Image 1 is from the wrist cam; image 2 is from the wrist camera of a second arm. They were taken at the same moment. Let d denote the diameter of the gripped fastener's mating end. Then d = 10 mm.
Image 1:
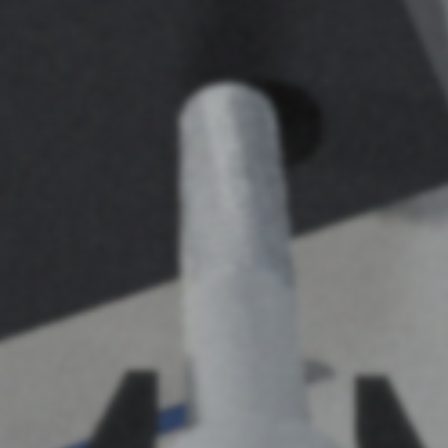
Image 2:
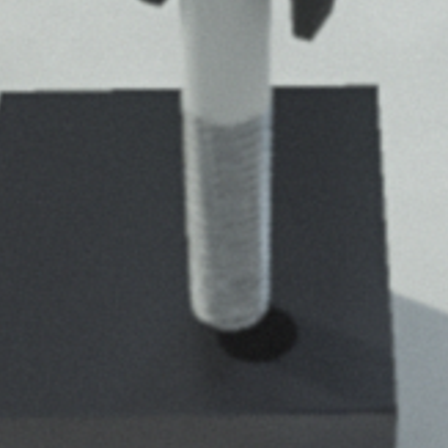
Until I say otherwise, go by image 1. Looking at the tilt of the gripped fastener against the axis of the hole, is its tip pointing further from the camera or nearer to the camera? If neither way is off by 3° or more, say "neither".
neither
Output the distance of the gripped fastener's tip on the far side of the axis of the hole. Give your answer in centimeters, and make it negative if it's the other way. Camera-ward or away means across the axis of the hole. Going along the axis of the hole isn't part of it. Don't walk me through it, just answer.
-0.15
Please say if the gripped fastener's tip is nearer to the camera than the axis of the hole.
yes
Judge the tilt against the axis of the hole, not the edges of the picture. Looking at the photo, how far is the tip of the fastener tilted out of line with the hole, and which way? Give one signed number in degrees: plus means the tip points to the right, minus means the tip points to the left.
-3.0°
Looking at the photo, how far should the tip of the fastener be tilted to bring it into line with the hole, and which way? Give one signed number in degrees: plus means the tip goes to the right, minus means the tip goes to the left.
3.0°
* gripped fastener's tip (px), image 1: [227, 124]
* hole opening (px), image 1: [272, 126]
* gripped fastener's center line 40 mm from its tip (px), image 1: [244, 372]
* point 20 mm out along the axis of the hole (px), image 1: [273, 233]
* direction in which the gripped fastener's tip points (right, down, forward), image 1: [-0.01, -0.33, 0.94]
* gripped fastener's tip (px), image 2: [229, 303]
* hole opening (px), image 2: [257, 333]
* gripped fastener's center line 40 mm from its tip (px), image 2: [225, 38]
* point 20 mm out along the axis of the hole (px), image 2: [250, 214]
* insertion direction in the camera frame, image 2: [0.02, 0.62, 0.79]
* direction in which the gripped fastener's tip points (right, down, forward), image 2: [-0.02, 0.60, 0.80]
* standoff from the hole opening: 0.25 cm
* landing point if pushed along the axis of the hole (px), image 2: [230, 316]
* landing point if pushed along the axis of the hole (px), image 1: [228, 112]
